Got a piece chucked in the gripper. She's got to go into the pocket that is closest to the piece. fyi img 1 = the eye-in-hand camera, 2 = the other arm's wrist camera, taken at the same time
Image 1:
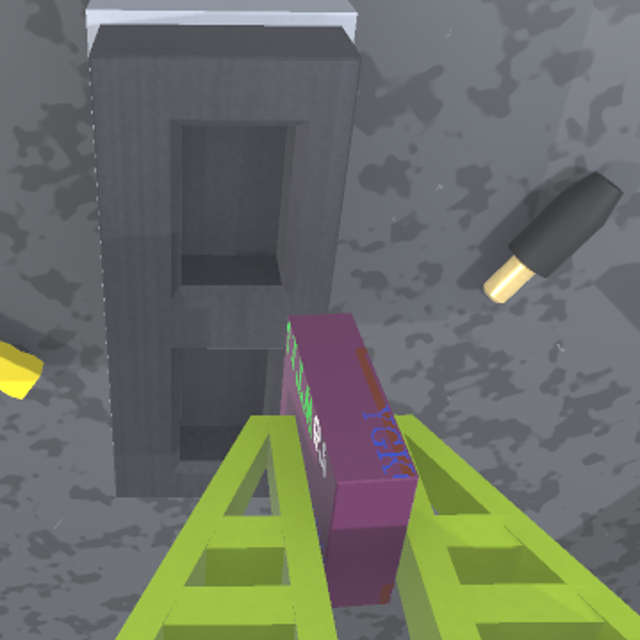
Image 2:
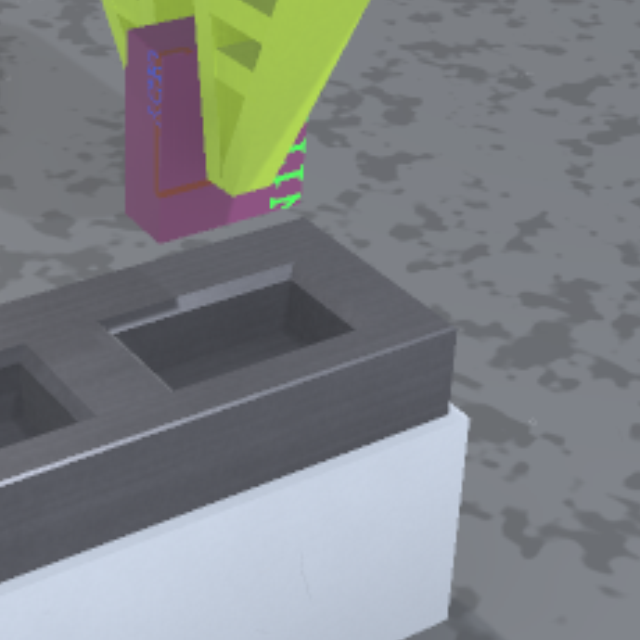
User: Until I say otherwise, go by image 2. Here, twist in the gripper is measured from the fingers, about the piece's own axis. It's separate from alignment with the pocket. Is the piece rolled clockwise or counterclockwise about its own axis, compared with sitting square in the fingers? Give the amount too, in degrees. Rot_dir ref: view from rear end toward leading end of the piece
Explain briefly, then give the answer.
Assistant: Across its leading end, its midline runs from (141, 229) to (282, 190)
Square in the fingers, that would run from (141, 229) to (282, 190)
So it's rolled about 0°
So: 0°
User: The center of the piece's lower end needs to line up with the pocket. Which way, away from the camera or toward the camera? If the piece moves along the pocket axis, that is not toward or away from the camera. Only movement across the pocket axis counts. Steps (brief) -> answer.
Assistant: Image 2: leading end at (213, 209), pocket at (236, 322)
Image 1: leading end at (312, 374), pocket at (235, 216)
Let g be the gap along the axis, d the offset away from image 2's camera, and s the offset to the right in image 2
s ≈ -2.6 mm
In image 2 it looks 11.8 mm out along the axis: 0.85 g + 0.52 d = 11.8
In image 1 it looks 18.5 mm out along the axis: 0.54 g - 0.54 d - 0.65 s = 18.5
Solving: g = 20.4 mm, d = -10.7 mm
So: Away
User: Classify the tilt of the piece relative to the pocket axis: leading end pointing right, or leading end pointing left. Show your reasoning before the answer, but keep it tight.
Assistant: Leading end at (213, 209)
10 mm back along its center line: (217, 123)
If it were straight, that would be at (213, 121)
The difference has a component of 3.7 px right
At about 9.88 px/mm, that's 3.7 / 9.88 = 0.4 mm
Its rear end leans asin(0.4 / 10) = 2° that way, so its leading end points left
So: Left
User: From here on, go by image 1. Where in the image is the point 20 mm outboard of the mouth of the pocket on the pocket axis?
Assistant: (246, 316)
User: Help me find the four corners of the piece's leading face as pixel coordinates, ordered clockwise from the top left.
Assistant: (287, 314), (351, 311), (335, 427), (278, 430)
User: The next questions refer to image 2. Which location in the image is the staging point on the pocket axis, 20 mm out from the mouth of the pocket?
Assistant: (237, 167)
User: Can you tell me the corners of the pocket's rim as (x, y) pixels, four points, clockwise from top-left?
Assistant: (112, 323), (290, 269), (358, 321), (175, 382)
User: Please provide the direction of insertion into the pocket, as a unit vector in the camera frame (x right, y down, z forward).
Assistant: [-0.05, 0.80, 0.59]
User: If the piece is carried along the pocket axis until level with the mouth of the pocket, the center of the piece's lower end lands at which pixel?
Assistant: (213, 372)
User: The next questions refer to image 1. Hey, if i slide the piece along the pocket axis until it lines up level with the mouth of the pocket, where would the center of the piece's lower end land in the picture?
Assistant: (289, 265)
